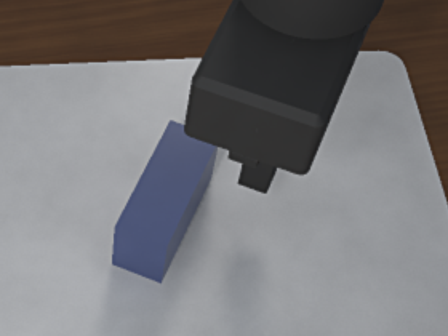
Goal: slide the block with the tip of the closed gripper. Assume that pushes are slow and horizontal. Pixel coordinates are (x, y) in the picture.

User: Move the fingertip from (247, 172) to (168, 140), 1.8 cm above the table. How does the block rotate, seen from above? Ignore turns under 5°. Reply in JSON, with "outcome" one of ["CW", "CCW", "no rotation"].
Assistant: {"outcome": "CCW"}
